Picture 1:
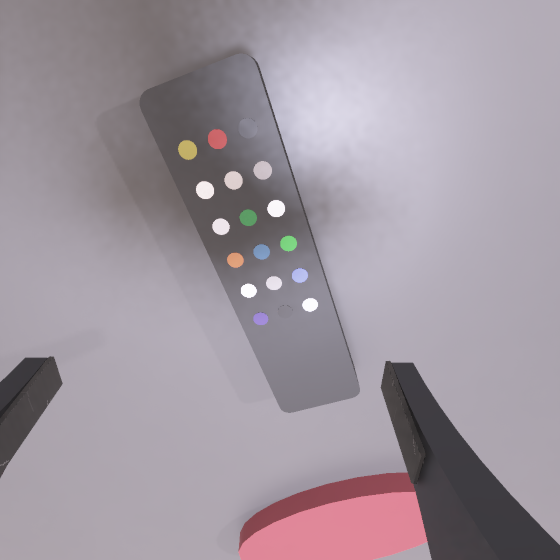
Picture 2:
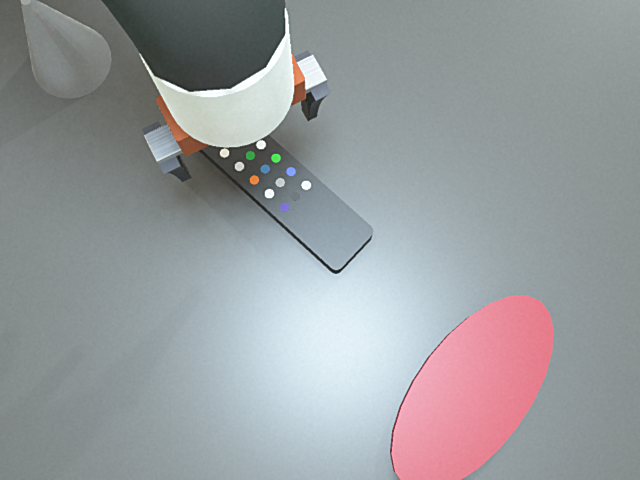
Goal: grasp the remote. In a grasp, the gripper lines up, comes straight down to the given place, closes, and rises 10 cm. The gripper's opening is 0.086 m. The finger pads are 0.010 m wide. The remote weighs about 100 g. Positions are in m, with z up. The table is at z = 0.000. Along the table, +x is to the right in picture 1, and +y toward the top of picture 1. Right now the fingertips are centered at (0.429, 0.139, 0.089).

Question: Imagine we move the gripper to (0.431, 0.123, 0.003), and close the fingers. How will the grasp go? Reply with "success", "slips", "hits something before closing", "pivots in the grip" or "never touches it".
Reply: success

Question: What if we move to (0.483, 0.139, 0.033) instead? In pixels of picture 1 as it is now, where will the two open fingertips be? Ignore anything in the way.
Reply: (269, 271) and (487, 275)
